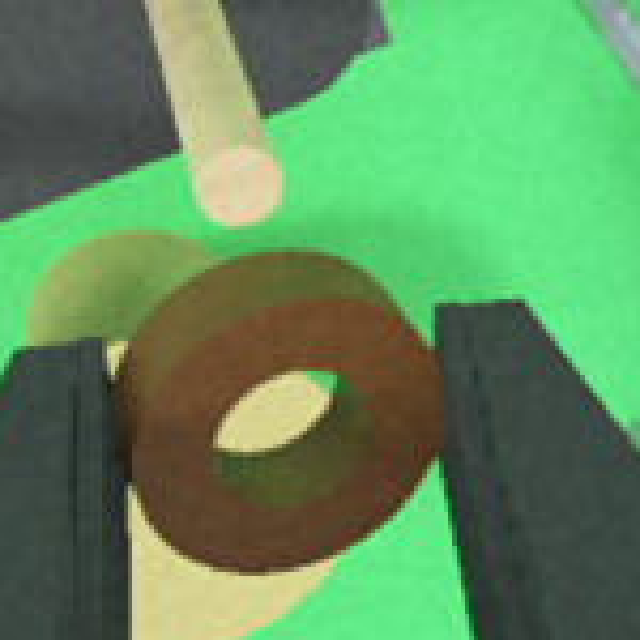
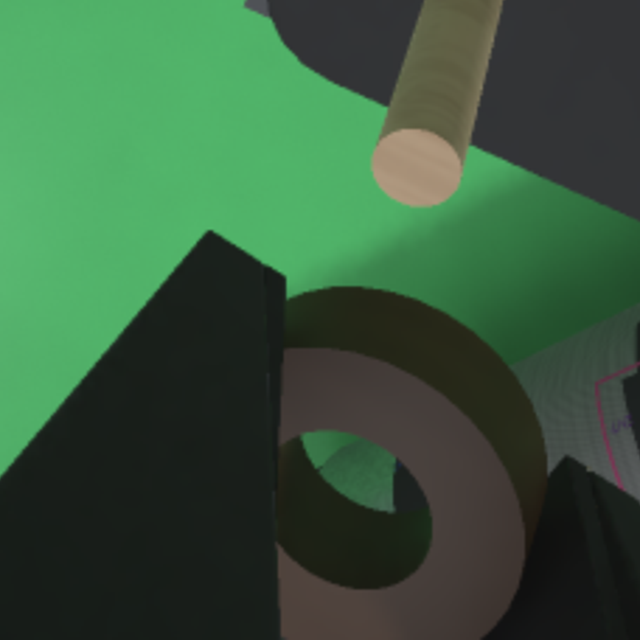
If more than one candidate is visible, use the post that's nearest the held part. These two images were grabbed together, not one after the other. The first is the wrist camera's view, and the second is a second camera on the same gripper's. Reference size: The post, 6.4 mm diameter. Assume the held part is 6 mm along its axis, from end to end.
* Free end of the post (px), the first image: [238, 187]
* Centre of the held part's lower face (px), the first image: [262, 386]
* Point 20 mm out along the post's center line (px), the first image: [283, 332]
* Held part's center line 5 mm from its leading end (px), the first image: [288, 432]
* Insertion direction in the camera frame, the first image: [-0.18, -0.50, 0.85]
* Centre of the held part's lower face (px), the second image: [379, 437]
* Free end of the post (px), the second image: [416, 168]
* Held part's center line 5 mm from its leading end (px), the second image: [351, 497]
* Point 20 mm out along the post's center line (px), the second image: [360, 363]
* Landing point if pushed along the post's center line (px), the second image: [444, 181]
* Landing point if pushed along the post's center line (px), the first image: [210, 197]

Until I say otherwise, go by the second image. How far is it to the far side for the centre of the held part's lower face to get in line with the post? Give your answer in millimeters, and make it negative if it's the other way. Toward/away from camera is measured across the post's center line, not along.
-0.4

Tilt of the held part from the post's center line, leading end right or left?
Right

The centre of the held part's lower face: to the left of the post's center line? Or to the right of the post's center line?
Right

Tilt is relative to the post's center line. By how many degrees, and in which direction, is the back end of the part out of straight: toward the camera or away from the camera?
4°, toward the camera
